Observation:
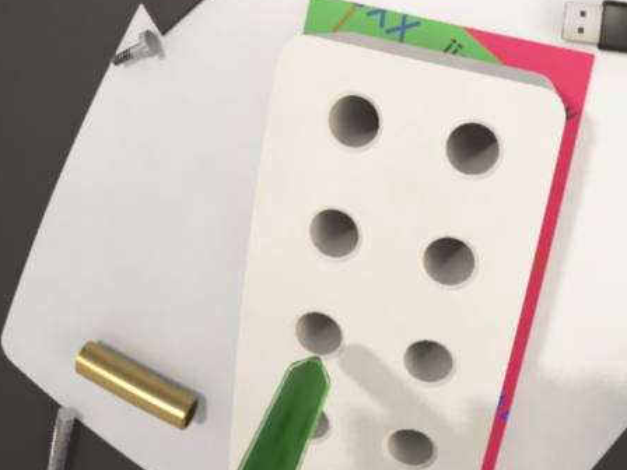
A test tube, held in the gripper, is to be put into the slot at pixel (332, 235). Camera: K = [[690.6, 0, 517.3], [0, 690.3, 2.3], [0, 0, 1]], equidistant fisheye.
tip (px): (316,360)
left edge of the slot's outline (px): (308,233)
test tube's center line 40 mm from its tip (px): (278,448)
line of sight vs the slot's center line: 24°
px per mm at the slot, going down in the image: 3.5
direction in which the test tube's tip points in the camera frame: [-0.06, 0.00, 1.00]
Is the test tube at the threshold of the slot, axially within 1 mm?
no
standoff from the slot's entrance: 15.8 mm
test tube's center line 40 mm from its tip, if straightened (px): (266,443)
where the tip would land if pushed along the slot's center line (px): (331,334)
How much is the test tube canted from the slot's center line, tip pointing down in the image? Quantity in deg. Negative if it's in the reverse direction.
-1
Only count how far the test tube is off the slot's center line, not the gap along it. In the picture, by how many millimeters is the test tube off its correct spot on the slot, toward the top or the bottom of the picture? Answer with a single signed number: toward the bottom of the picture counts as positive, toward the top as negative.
+30.2 mm
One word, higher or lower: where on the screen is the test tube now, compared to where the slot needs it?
lower
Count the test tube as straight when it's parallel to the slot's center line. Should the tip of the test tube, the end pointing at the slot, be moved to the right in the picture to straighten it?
Yes
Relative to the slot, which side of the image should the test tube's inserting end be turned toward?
Right
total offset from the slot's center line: 30.3 mm
